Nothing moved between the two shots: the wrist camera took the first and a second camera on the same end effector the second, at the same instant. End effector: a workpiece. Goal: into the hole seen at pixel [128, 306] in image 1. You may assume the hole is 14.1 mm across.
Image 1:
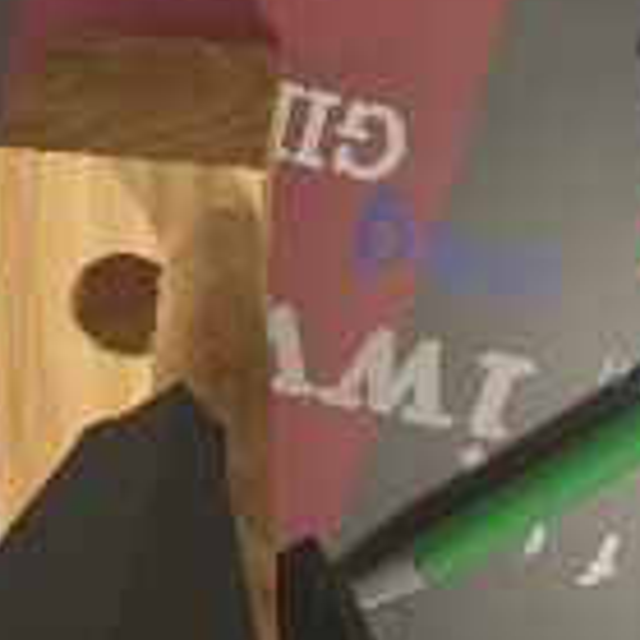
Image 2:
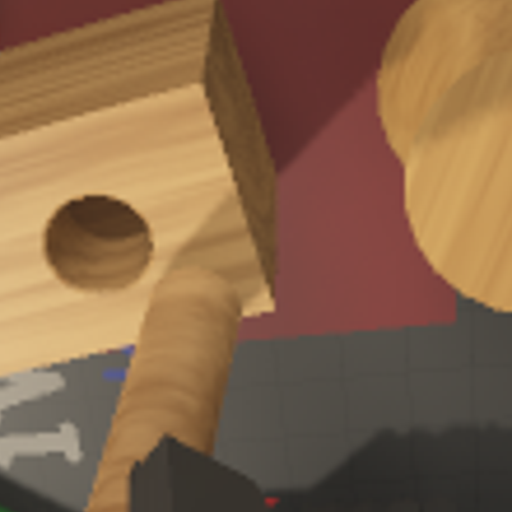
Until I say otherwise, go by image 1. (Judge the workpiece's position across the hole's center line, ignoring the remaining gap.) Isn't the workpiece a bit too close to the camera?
Yes
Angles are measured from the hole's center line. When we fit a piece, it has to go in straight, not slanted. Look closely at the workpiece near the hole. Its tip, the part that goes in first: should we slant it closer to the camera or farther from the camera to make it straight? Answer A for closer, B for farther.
B
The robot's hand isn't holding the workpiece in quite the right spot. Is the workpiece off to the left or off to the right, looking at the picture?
It's off to the right.
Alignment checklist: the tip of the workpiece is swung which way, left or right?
left
